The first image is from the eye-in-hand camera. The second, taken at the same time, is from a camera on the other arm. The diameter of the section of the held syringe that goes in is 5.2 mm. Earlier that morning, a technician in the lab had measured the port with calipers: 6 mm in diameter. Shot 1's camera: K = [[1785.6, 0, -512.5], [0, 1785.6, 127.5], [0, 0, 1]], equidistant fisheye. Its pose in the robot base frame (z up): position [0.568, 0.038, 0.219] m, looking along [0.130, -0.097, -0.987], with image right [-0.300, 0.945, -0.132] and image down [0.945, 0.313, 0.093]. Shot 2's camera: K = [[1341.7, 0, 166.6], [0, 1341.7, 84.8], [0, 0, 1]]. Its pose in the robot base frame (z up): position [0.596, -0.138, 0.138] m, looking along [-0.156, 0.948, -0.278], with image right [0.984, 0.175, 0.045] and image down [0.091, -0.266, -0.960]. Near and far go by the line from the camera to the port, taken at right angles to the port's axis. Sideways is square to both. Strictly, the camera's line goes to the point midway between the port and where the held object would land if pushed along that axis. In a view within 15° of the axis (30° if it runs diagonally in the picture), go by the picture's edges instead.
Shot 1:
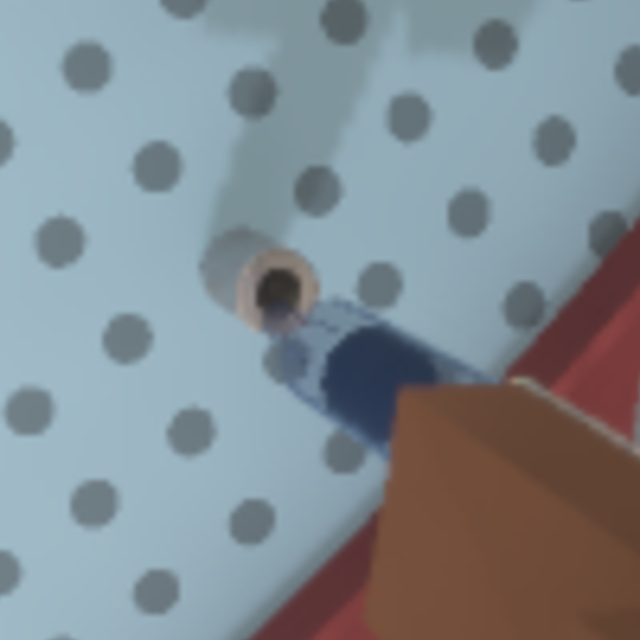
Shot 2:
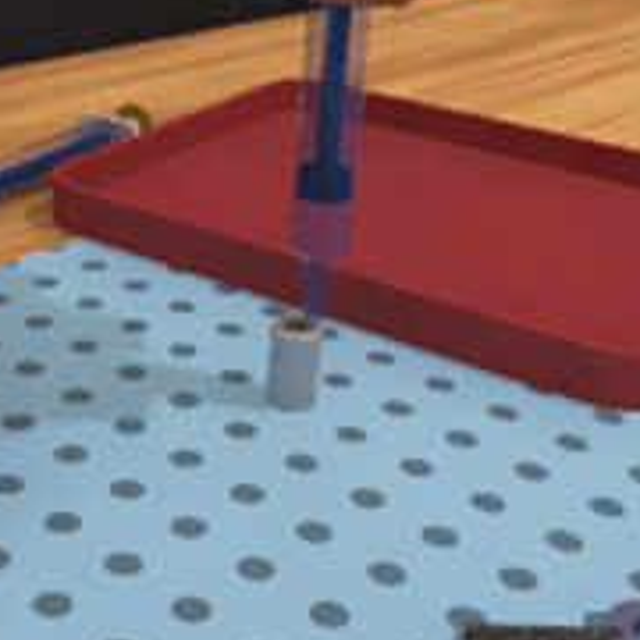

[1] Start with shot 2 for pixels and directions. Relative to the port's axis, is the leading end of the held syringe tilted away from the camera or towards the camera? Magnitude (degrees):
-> towards, 5 degrees

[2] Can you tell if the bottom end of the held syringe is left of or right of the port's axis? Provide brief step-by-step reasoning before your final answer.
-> Leading end at [312, 318], port at [297, 325]
Gap along the axis ≈ 1.6 mm
Pushed straight in, it lands at [312, 325]
Its miss has a component of 15.1 px right
Scale that way ≈ 4.96 px/mm
Offset = 15.1 / 4.96 = 3.0 mm
=> right

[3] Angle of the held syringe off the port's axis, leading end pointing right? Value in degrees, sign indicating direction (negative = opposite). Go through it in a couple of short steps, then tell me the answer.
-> Leading end at [312, 318]
50 mm back along its center line: [333, 76]
If it were straight, that would be at [332, 81]
The difference has a component of 1.4 px right
At about 5.19 px/mm, that's 1.4 / 5.19 = 0.3 mm
Its back end leans asin(0.3 / 50) = 0° that way
=> 0
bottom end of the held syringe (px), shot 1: [277, 321]
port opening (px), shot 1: [278, 293]
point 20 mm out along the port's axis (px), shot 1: [333, 327]
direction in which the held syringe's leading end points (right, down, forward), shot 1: [0.04, -0.12, 0.99]
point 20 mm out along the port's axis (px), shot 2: [304, 233]
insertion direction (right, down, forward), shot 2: [-0.04, 0.96, 0.28]
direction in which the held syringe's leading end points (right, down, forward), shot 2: [-0.06, 0.98, 0.19]
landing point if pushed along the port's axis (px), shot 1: [273, 318]

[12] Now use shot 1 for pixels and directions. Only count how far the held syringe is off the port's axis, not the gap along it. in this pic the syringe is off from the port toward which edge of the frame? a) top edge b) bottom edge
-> b

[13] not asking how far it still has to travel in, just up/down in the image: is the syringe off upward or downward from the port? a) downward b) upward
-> a
